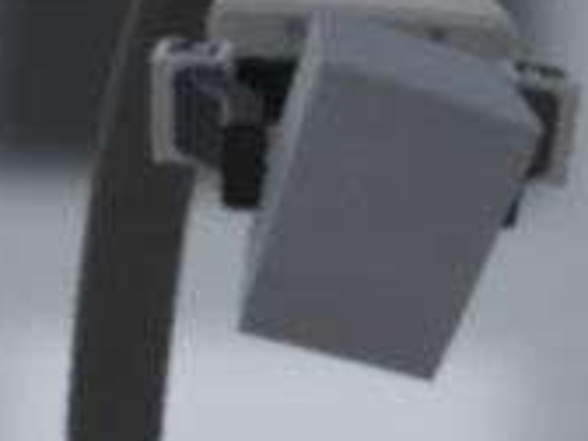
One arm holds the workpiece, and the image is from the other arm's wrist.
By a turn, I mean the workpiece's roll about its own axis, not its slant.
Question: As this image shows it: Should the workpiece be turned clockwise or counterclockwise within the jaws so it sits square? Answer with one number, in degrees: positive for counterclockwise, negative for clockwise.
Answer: 14.0

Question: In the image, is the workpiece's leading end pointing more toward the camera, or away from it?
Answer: Toward
